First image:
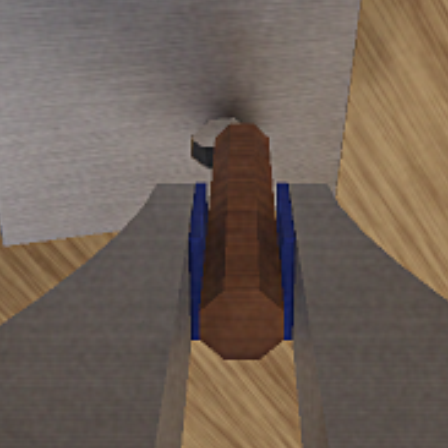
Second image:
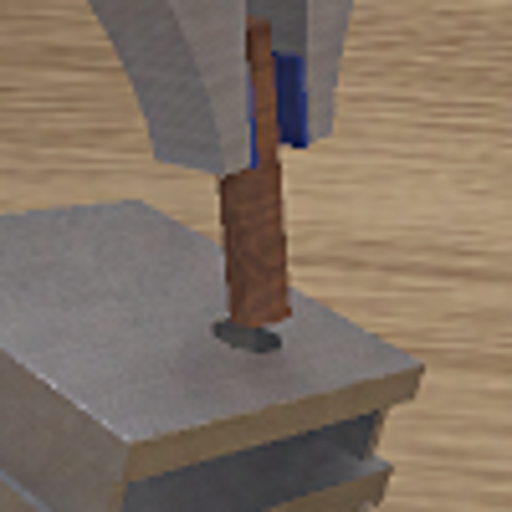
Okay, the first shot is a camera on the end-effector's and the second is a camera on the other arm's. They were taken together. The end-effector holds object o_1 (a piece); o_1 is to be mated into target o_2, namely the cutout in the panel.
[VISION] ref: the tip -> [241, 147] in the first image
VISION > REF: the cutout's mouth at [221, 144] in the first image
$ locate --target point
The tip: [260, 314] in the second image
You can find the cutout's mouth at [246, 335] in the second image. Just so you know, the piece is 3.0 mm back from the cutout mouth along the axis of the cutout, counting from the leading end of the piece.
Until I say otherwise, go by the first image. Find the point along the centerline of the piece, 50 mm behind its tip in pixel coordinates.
[241, 321]
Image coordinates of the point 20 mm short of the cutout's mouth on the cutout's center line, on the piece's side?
[242, 213]
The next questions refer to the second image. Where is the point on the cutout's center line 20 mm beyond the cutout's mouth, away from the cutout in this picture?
[273, 227]
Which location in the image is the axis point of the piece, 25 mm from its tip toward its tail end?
[249, 176]
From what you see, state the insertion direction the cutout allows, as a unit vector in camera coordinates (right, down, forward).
[-0.22, 0.88, 0.42]
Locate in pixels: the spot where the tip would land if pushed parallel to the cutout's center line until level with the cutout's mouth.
[256, 330]
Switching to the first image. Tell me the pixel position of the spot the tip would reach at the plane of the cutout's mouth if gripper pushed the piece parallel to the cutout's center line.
[238, 138]
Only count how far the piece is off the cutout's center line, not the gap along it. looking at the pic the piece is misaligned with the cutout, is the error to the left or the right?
to the right
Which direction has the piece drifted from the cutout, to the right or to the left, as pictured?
It has drifted to the right.
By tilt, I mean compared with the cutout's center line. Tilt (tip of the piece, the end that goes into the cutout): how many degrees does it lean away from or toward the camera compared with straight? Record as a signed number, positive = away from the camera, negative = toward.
15.4°
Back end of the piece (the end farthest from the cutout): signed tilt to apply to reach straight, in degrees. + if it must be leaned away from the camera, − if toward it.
15.4°
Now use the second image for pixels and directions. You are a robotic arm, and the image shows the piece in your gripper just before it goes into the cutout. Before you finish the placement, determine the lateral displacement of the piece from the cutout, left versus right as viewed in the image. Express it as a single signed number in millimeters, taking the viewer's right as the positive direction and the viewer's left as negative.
+1.4 mm
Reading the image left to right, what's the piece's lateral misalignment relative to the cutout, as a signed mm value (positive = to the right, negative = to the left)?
+1.4 mm
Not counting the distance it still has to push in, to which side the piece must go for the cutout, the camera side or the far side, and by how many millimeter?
To the camera side, 3.3 mm.
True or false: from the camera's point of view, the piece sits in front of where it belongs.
False
